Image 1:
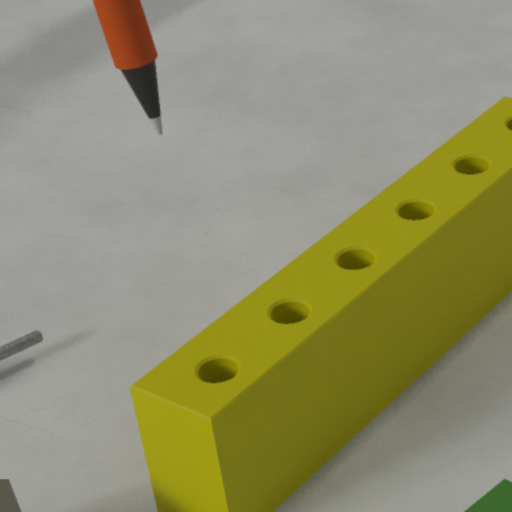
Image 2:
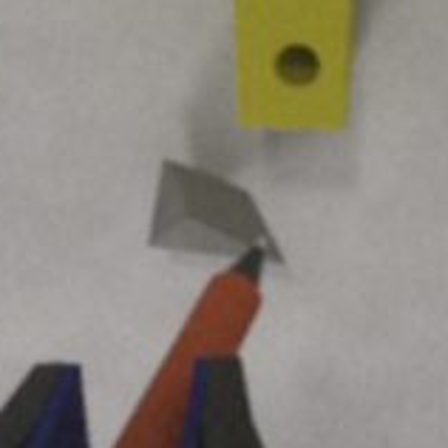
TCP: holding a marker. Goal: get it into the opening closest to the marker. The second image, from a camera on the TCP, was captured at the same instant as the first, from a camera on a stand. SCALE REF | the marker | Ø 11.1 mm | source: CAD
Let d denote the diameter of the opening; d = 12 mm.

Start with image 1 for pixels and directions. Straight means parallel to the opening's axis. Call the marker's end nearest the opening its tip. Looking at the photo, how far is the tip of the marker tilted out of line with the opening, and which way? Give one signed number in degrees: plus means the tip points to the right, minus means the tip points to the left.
7°
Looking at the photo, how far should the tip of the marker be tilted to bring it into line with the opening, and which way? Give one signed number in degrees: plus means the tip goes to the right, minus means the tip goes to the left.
-7°
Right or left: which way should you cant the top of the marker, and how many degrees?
Right, 7 degrees
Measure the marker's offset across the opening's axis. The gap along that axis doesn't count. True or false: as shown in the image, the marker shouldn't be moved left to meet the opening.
True
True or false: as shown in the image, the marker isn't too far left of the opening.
False
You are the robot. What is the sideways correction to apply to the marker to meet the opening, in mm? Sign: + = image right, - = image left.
+3.6 mm
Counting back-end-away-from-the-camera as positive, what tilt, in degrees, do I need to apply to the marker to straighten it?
-7 degrees
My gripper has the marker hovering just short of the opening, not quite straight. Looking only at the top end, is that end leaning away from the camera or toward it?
Away from the camera.
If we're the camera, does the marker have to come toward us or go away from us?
away from us
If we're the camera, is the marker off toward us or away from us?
toward us
